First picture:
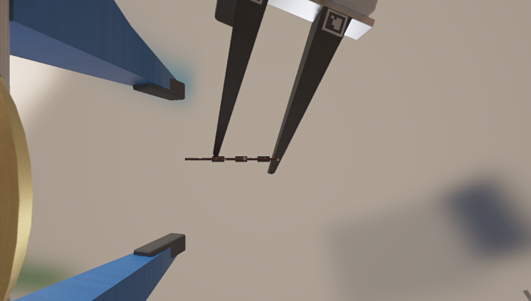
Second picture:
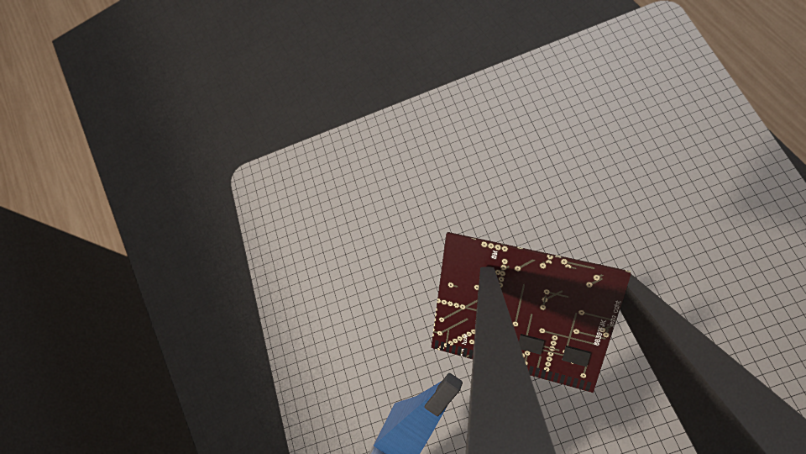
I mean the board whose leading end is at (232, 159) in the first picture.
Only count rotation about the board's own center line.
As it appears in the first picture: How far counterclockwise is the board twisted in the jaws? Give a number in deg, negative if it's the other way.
17.3

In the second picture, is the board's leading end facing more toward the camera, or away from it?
Away

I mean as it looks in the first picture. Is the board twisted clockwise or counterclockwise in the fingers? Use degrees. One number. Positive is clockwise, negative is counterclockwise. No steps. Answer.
-17.3
